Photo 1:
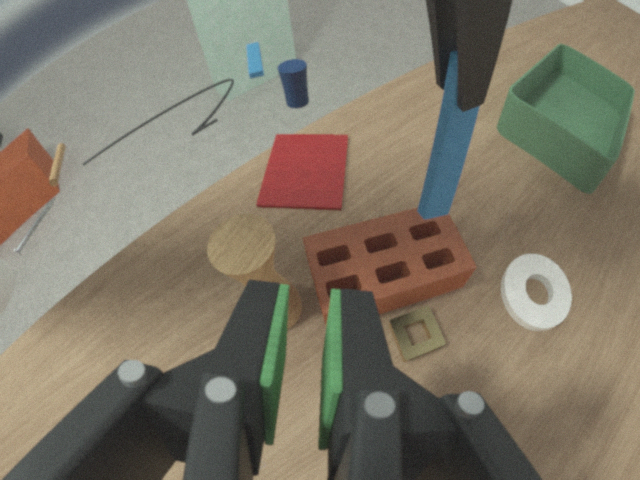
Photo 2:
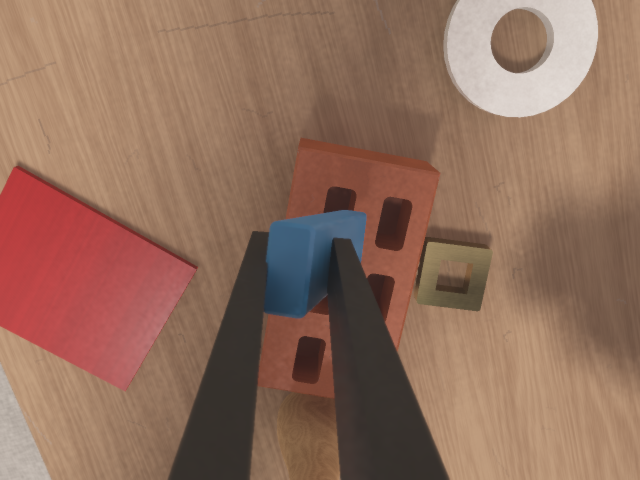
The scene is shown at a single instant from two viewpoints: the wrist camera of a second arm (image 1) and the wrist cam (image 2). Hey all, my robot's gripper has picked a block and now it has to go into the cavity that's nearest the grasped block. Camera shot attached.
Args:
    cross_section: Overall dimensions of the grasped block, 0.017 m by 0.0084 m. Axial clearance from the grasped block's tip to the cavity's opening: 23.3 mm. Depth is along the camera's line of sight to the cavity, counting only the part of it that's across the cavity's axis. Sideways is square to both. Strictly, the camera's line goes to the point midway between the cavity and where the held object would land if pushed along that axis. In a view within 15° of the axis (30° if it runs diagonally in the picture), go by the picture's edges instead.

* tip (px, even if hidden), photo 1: [432, 213]
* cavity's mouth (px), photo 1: [425, 230]
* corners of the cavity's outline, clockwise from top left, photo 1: [407, 227], [435, 219], [442, 233], [414, 241]
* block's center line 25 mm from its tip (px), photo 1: [443, 174]
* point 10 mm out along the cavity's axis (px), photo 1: [428, 221]
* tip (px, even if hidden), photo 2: [350, 237]
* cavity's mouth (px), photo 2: [338, 214]
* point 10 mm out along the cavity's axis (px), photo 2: [338, 220]
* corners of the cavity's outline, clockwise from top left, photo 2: [328, 185], [357, 190], [347, 242], [318, 237]
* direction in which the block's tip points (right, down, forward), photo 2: [0.18, -0.07, 0.98]
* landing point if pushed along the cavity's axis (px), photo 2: [347, 220]
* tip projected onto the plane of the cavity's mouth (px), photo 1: [425, 236]
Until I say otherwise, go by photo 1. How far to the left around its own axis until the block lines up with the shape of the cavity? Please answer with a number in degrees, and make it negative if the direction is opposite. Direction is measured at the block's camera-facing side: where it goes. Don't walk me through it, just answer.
+5
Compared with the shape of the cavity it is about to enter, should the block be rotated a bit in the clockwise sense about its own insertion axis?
Yes
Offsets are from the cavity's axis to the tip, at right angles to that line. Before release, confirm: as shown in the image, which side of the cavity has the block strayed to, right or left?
Right
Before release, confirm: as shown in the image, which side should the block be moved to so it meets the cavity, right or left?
Left
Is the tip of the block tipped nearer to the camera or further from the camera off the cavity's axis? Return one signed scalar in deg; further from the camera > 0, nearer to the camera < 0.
-15
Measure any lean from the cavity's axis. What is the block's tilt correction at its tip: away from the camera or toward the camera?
The tip needs 15° away from the camera.
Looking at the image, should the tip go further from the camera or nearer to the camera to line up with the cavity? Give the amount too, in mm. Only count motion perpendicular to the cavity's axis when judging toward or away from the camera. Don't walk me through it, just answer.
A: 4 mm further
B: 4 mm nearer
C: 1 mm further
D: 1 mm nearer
A
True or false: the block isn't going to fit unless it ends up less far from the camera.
False
